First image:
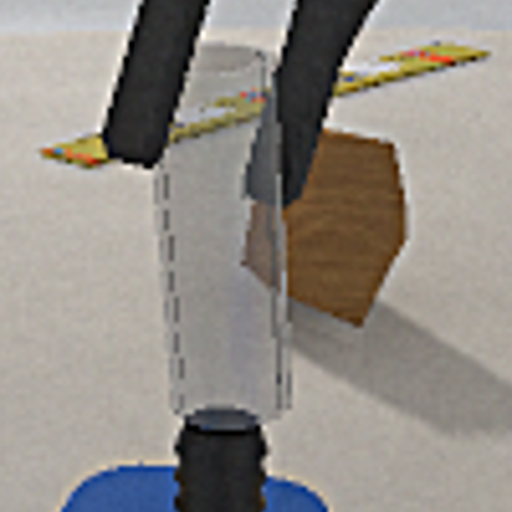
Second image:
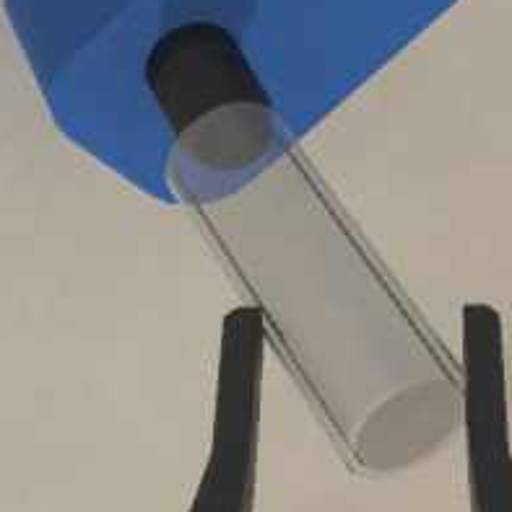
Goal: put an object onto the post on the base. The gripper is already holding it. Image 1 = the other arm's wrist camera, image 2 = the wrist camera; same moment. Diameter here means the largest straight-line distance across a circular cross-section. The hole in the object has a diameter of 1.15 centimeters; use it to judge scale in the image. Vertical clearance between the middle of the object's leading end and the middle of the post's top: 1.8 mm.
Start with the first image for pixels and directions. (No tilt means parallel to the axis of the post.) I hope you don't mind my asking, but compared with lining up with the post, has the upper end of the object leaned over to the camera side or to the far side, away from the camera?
Camera side
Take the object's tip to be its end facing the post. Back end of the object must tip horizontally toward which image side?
Right
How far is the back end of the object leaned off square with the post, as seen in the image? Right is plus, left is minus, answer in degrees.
-5°
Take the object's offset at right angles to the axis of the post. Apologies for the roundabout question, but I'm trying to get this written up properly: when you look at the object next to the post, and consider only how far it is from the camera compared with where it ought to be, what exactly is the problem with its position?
It's too far from the camera
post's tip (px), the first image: (221, 422)
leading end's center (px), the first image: (232, 404)
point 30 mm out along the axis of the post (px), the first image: (227, 174)
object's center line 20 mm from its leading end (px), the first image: (221, 244)
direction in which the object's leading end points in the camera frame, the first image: [0.04, 0.82, 0.58]
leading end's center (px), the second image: (225, 153)
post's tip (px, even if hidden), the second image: (234, 139)
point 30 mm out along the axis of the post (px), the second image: (339, 326)
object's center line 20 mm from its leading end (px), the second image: (308, 275)
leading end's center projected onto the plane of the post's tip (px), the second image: (219, 143)
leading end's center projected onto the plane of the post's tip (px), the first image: (231, 418)
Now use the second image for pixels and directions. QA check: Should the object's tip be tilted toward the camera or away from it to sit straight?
The tip should be tilted 3° away from the camera.
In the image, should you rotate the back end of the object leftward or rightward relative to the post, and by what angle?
Leftward, 4°
